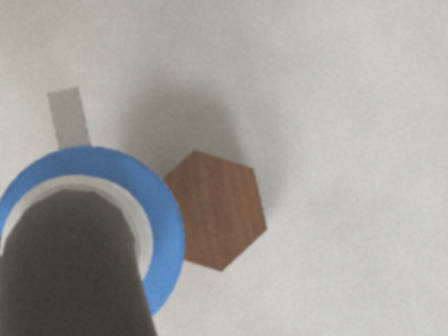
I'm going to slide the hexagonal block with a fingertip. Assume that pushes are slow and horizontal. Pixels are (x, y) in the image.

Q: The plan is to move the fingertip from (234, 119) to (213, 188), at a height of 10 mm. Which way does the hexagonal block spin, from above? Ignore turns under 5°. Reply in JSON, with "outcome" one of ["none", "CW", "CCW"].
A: {"outcome": "none"}
